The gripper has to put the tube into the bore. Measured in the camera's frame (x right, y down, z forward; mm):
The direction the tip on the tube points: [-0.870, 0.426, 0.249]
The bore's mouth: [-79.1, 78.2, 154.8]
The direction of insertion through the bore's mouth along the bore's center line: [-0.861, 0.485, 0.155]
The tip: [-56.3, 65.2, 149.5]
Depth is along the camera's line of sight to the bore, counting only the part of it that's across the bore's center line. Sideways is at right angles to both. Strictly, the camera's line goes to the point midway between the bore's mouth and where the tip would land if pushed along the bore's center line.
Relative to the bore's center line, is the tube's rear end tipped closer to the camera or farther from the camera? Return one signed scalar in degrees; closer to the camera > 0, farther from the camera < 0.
5
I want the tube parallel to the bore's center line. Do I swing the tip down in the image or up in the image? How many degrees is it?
4° down
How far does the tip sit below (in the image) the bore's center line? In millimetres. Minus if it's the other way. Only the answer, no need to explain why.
0.1
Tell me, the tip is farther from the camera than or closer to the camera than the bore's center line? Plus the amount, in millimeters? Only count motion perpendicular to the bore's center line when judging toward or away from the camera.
1.2 mm closer
